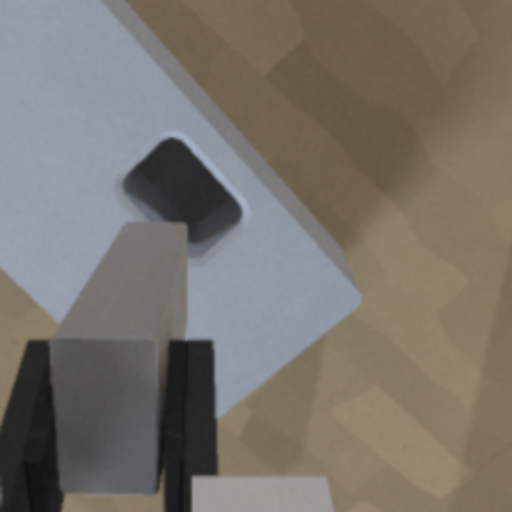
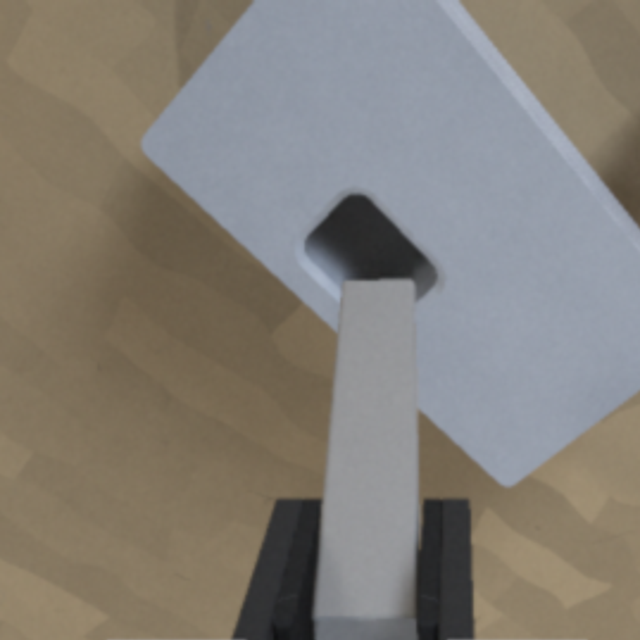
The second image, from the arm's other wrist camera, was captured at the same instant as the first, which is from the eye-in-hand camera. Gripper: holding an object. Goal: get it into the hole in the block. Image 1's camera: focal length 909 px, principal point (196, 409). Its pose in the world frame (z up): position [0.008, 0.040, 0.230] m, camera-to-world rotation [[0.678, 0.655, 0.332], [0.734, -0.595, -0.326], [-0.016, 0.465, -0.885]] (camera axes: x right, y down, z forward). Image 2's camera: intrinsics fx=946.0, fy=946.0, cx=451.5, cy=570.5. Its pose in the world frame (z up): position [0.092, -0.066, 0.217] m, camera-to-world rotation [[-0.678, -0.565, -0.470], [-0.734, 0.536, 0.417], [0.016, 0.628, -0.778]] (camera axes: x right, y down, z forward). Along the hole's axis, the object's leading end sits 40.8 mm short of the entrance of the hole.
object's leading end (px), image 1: (156, 273)
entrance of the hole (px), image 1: (182, 201)
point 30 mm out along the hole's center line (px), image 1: (178, 240)
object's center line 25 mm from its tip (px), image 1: (145, 305)
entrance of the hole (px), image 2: (371, 265)
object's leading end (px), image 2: (381, 331)
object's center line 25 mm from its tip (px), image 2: (378, 414)
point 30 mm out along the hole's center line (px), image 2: (363, 324)
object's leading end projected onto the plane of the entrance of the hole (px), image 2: (389, 248)
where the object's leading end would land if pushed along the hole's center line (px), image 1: (165, 216)

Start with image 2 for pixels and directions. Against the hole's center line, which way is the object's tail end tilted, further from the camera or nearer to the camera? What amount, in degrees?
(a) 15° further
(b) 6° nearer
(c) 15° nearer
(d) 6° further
d

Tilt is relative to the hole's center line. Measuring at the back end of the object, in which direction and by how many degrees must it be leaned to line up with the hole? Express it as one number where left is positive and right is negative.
+2°

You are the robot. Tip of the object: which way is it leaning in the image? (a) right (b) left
b

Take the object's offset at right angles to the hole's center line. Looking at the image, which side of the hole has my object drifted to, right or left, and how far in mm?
Right, 3.4 mm

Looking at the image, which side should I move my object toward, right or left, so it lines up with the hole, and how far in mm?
Left, 3.4 mm

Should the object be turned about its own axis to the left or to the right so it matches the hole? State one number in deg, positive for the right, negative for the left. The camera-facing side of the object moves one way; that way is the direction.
-43

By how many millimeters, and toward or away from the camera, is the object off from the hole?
4.1 mm toward the camera.

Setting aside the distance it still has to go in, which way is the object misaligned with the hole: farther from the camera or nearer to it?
Nearer

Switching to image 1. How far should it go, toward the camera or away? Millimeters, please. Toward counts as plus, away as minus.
+4.1 mm
